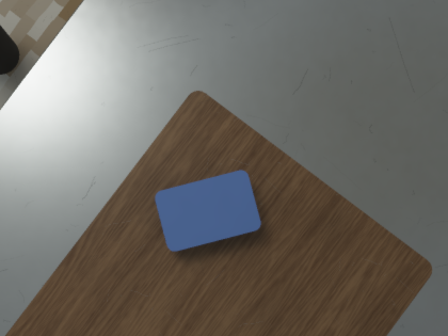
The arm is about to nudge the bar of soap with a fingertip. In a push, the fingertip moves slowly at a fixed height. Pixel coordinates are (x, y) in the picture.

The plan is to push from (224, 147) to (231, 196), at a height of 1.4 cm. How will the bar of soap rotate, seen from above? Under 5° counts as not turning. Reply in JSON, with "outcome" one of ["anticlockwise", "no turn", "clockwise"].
{"outcome": "clockwise"}
